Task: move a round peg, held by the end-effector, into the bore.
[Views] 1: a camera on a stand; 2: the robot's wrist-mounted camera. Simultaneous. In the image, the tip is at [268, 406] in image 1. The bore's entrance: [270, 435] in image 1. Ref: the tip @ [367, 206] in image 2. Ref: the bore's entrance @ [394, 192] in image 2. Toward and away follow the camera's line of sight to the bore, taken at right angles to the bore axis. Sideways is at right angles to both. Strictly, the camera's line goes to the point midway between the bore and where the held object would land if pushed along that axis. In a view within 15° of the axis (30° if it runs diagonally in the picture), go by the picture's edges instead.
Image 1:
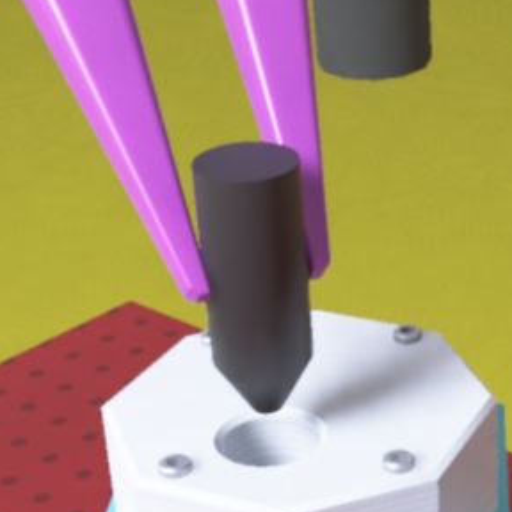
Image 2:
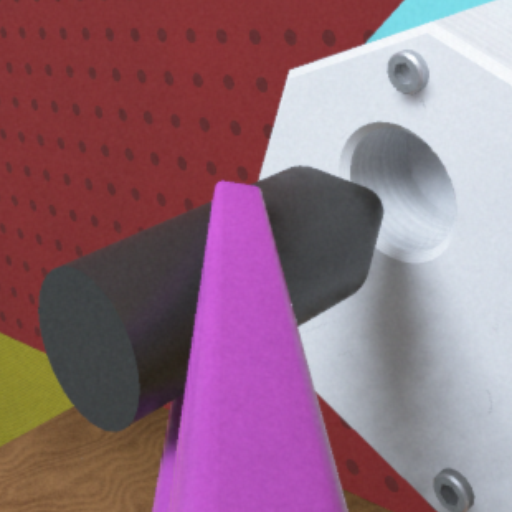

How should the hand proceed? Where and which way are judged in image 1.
It's lined up and straight, so push it straight in.
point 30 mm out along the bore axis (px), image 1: [259, 308]
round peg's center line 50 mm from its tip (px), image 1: [247, 183]
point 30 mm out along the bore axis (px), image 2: [266, 258]
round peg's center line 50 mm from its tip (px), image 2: [116, 333]
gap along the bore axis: 7.1 mm
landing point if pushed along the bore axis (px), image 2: [395, 192]
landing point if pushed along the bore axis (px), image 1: [270, 435]
